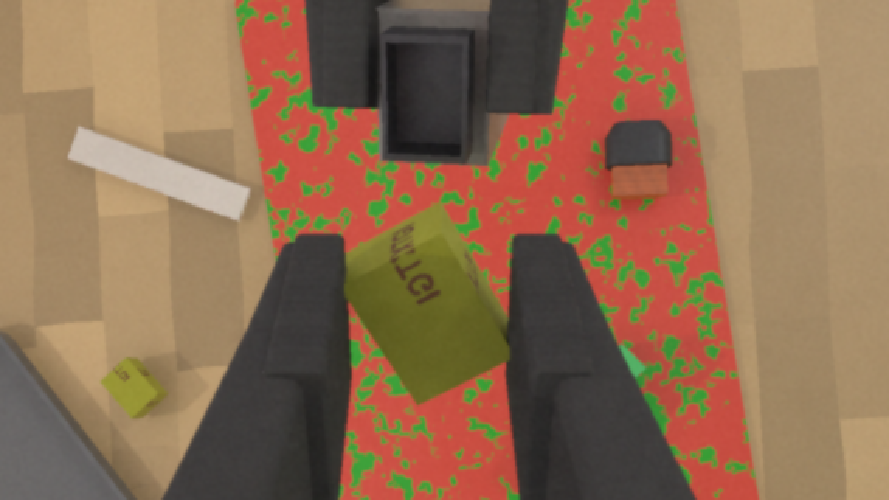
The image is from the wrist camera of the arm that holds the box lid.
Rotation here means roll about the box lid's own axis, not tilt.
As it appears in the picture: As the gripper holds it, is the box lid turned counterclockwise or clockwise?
counterclockwise

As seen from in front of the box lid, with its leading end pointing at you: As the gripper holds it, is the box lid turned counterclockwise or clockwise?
clockwise

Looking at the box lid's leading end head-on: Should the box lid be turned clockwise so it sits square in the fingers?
no
